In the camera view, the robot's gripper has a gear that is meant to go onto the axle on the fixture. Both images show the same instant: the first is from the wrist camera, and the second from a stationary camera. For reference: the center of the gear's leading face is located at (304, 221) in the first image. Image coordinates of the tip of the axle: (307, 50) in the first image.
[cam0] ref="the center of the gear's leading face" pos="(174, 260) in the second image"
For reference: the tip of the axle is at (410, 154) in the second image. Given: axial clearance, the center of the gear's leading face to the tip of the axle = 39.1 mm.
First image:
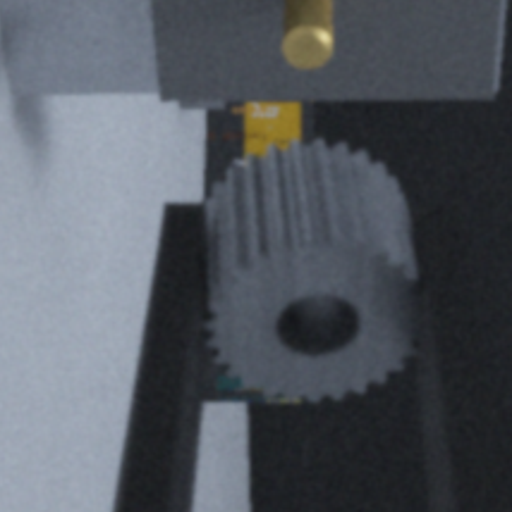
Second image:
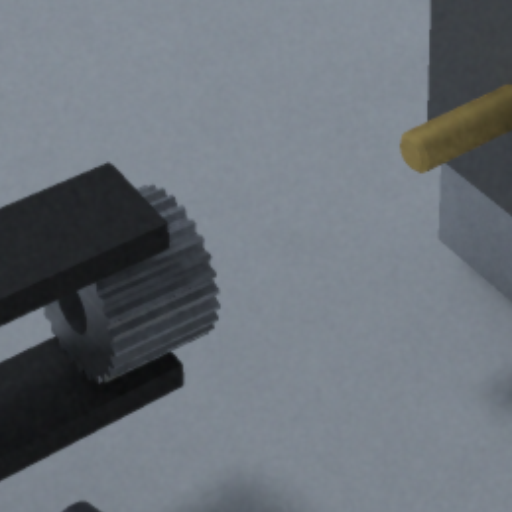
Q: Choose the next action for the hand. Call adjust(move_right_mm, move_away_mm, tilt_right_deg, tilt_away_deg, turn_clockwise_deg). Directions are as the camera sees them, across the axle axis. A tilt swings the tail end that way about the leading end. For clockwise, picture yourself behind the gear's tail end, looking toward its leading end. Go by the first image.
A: adjust(0.2, 1.3, -5, -2, 0)
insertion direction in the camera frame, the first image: [0.00, -0.57, 0.82]
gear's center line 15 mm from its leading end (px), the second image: (75, 302)
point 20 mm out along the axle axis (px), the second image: (297, 208)
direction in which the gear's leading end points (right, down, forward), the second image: [0.77, -0.30, 0.56]
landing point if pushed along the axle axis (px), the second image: (405, 151)
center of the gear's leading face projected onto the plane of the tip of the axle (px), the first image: (306, 42)
